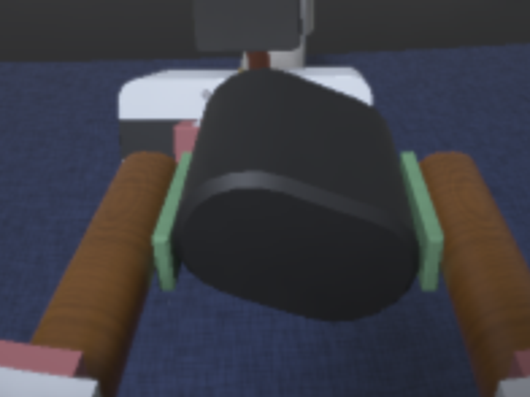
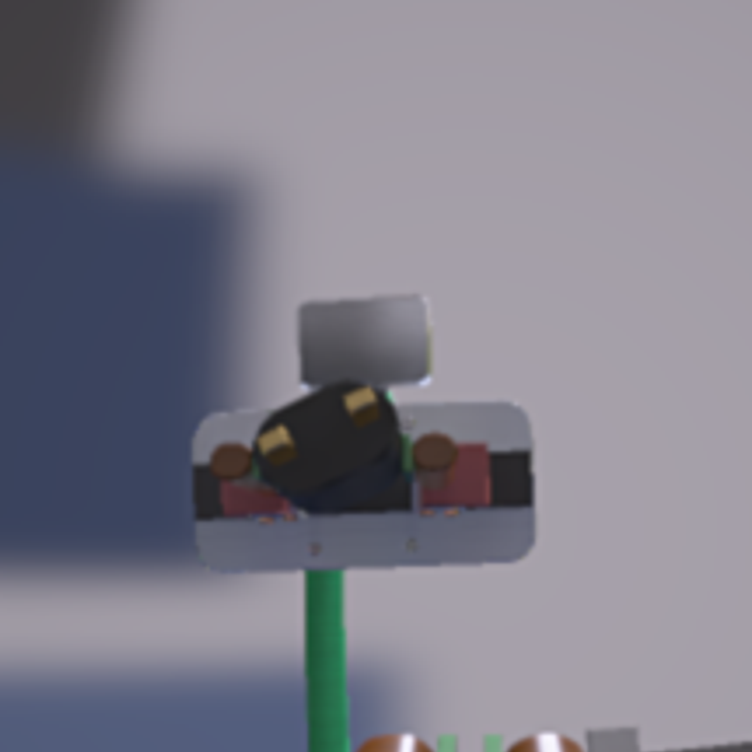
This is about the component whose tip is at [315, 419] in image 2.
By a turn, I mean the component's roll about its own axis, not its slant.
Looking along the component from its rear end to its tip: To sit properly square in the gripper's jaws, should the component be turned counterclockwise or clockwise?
counterclockwise
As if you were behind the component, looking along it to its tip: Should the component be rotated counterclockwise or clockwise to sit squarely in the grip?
counterclockwise
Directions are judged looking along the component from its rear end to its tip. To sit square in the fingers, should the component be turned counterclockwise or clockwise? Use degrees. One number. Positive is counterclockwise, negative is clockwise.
+23
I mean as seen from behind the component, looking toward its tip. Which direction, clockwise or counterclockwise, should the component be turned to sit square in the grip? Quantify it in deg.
counterclockwise, 23 deg
